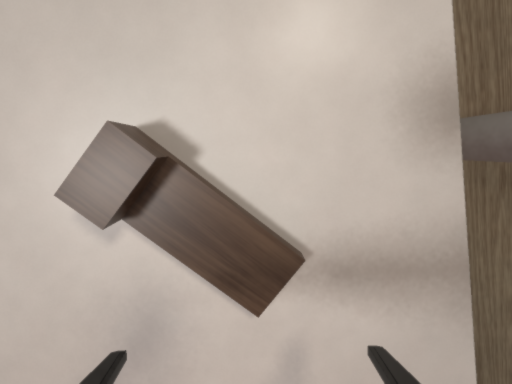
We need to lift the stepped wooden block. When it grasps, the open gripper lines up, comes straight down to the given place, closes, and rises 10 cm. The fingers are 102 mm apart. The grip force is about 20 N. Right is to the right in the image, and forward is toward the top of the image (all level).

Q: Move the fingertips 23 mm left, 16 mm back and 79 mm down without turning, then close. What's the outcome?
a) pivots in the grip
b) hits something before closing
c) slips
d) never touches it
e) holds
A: c

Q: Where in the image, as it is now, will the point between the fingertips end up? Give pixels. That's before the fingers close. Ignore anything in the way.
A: [213, 299]

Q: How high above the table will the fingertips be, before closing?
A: 9 mm

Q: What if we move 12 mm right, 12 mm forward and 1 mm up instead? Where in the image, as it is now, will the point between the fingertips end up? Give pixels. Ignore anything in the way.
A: [277, 326]

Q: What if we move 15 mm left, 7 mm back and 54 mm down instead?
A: [223, 304]

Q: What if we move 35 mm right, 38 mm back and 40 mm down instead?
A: [309, 366]

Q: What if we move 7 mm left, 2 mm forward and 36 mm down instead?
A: [235, 305]

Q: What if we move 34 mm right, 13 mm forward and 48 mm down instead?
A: [307, 275]

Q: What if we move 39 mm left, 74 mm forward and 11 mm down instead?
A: [157, 177]

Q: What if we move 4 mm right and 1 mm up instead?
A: [258, 353]

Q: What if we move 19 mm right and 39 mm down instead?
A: [281, 305]
